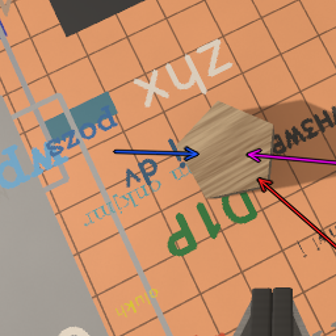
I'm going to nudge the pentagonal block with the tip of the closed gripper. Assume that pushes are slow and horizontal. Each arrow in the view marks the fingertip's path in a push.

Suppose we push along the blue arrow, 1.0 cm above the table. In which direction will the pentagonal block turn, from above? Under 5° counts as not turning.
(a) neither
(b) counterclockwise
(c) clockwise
a
